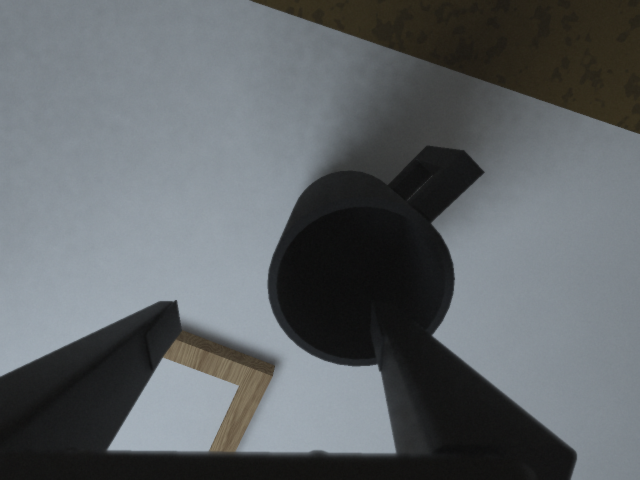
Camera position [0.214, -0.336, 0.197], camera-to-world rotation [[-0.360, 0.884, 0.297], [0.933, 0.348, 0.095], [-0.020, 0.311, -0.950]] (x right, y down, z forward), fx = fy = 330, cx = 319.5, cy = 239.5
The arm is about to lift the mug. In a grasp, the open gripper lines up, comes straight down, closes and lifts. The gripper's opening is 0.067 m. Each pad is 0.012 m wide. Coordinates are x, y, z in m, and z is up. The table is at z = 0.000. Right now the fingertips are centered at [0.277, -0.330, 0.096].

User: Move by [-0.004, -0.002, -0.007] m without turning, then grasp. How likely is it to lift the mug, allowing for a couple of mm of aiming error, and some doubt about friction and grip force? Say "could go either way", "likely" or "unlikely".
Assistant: unlikely
